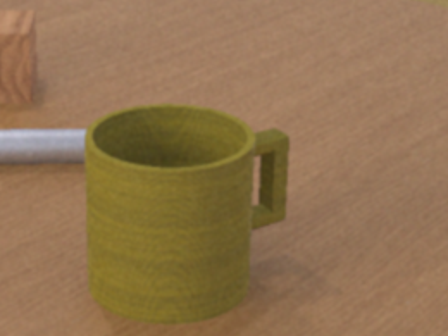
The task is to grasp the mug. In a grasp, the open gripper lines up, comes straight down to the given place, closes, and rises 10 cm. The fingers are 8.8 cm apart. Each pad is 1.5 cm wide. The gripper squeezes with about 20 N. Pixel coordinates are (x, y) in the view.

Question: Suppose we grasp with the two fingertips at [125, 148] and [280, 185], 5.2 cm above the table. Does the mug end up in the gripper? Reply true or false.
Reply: true
